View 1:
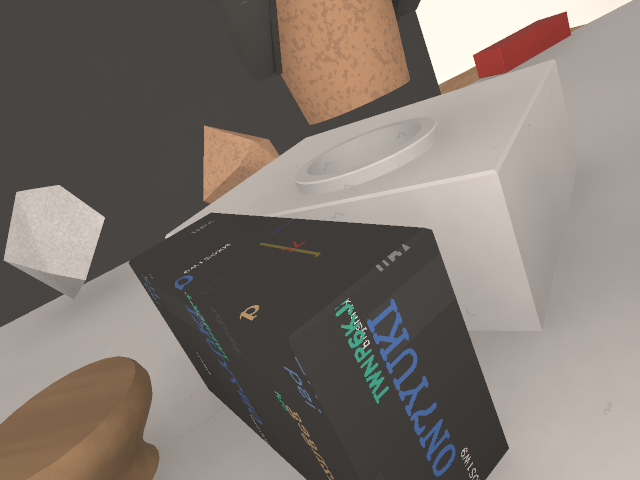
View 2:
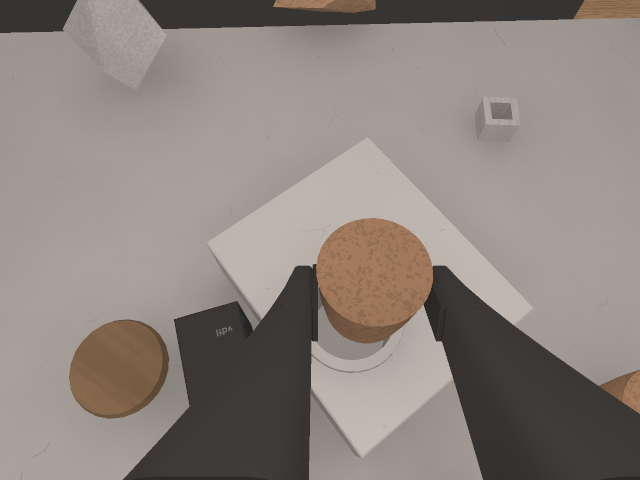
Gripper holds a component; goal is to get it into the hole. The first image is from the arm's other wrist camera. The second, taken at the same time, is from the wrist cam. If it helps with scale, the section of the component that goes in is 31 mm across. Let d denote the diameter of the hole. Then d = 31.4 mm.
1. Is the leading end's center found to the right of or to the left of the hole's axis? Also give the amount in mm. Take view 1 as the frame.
3.2 mm right
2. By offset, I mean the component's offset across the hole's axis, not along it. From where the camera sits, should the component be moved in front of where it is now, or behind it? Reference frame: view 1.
in front
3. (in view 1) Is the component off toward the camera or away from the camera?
away from the camera
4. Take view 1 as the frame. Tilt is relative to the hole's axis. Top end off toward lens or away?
away
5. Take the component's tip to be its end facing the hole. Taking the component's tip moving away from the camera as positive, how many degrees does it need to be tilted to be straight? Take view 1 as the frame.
2.2°
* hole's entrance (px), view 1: (362, 148)
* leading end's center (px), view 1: (358, 101)
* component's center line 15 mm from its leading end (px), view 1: (335, 43)
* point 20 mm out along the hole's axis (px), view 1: (333, 72)
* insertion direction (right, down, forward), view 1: [0.39, 0.85, 0.35]
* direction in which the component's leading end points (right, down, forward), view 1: [0.40, 0.86, 0.31]
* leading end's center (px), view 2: (365, 303)
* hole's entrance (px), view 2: (351, 315)
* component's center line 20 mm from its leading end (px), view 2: (370, 282)
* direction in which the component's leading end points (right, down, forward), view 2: [0.00, 0.44, 0.90]
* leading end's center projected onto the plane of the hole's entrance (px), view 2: (362, 311)
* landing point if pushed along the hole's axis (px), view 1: (373, 141)
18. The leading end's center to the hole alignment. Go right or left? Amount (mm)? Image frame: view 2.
3.5 mm left
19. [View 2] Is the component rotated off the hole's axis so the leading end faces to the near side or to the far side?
near side
